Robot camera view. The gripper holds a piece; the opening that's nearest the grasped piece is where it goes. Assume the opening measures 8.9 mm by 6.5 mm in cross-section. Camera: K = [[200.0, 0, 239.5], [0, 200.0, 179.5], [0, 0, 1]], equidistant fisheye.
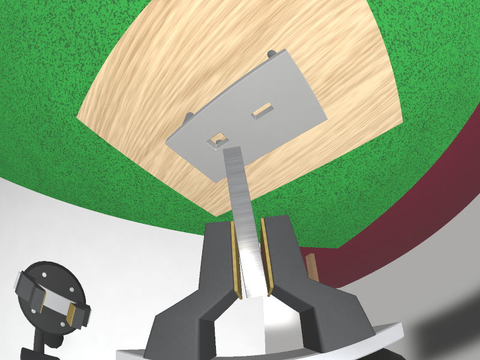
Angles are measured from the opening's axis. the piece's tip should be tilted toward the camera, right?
no
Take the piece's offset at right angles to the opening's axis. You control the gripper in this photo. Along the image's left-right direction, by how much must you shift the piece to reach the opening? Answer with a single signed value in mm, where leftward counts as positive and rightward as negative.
+6.9 mm
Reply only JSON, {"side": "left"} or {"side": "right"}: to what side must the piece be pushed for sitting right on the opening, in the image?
{"side": "left"}
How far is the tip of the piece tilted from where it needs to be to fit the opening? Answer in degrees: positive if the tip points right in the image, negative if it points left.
-11°
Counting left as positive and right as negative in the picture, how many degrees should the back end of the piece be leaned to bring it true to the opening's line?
11°
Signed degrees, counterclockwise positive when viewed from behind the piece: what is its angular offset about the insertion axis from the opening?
-34
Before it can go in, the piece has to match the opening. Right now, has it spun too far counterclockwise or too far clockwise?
clockwise
